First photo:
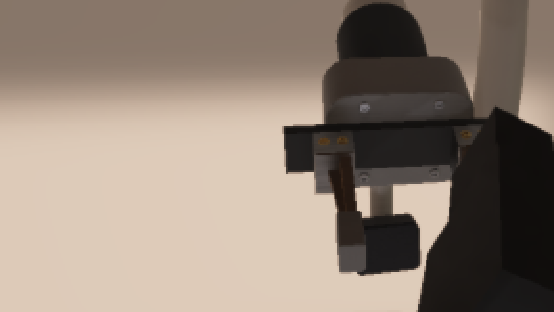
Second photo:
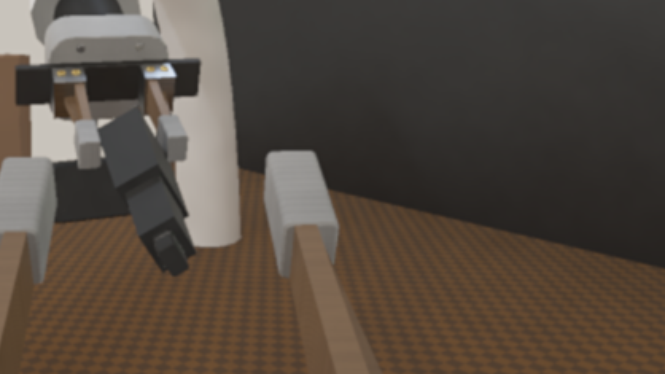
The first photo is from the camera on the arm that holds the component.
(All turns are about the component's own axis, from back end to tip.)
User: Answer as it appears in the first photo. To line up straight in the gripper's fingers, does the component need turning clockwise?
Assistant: No

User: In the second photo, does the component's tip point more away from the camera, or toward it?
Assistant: Toward

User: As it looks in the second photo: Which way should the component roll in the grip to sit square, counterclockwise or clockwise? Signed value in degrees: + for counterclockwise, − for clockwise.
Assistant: -30
